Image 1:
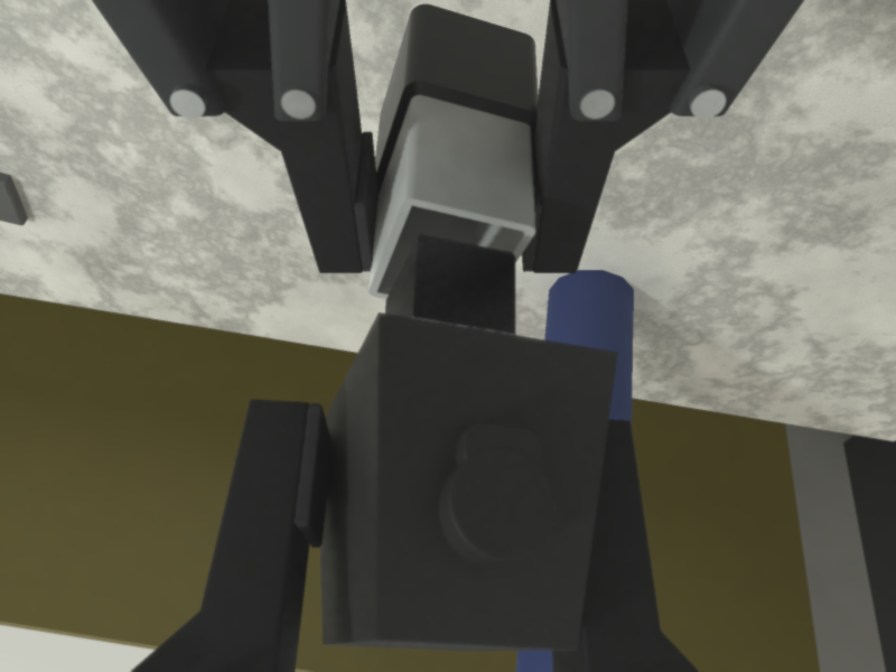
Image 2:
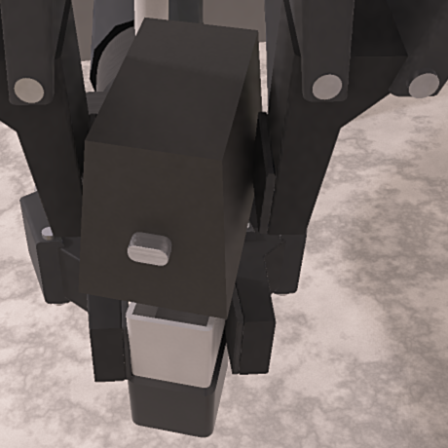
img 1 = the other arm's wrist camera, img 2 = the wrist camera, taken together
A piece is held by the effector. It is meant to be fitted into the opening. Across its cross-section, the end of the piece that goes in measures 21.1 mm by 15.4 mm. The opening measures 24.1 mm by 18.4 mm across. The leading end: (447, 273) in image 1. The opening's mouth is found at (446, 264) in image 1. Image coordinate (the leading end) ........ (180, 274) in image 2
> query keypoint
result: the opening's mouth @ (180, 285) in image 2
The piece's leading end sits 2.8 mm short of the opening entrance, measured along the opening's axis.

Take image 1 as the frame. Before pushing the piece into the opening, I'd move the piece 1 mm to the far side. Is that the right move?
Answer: Not yet. Swing the piece's rear end 7 degrees to the near side, pivoting on its leading end. Then make that move, and push it straight in.
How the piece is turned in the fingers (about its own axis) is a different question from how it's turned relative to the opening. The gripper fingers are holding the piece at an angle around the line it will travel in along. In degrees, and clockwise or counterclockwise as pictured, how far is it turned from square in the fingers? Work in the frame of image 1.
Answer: 13 degrees, clockwise
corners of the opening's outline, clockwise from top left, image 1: (411, 205), (526, 231), (475, 312), (376, 292)
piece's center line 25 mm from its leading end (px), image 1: (440, 421)
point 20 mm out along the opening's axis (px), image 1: (442, 369)
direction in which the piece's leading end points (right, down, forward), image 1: [0.04, -0.91, 0.41]
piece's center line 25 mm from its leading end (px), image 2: (179, 203)
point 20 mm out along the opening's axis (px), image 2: (179, 224)
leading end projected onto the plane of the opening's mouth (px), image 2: (180, 282)
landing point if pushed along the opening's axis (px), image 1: (447, 260)
